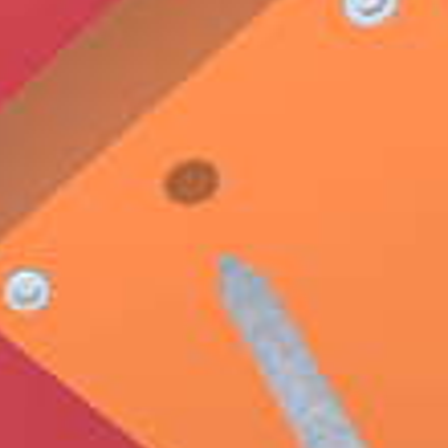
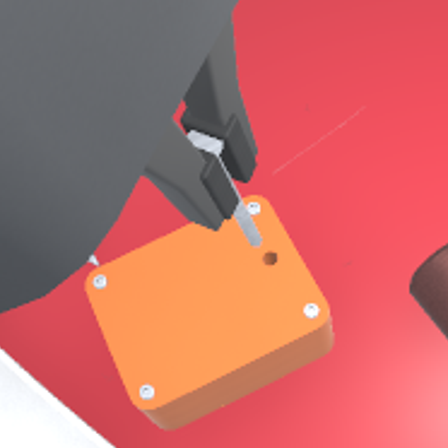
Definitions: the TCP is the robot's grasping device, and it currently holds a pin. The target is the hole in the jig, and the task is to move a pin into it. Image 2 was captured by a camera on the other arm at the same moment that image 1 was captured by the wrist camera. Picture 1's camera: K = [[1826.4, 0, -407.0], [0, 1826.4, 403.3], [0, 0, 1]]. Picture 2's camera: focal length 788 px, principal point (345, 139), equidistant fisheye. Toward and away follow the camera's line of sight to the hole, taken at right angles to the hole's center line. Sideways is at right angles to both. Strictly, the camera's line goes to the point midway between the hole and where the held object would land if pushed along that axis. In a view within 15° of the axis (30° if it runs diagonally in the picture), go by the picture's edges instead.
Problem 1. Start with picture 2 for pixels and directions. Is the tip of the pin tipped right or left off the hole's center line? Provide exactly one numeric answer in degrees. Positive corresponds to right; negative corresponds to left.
4
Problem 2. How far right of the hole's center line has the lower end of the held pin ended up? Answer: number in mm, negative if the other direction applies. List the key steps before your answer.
Tip at (259, 246), hole at (270, 258)
Gap along the axis ≈ 10.4 mm
Pushed straight in, it lands at (263, 261)
Its miss has a component of 7.0 px left
Scale that way ≈ 3.2 px/mm
Offset = 7.0 / 3.2 = 2.2 mm
Answer: -2.2
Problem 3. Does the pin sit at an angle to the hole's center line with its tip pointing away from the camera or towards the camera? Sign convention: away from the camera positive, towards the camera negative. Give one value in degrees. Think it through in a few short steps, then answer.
If it were straight, the pin would be seen about 27° from end-on
It's seen about 21° from end-on
Its tail end leans 27 - 21 = 6° towards the camera, so its tip points away from the camera
Answer: 6
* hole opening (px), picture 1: (192, 184)
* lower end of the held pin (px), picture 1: (224, 255)
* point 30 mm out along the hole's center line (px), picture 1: (240, 363)
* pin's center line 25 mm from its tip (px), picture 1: (314, 416)
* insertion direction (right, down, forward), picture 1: [0.14, -0.58, 0.80]
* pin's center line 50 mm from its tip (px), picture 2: (223, 180)
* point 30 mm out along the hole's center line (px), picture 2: (256, 212)
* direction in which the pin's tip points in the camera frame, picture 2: [0.07, 0.44, 0.89]
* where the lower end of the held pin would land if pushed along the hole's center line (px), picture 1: (208, 198)
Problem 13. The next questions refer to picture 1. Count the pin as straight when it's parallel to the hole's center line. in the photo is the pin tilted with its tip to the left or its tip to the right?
left
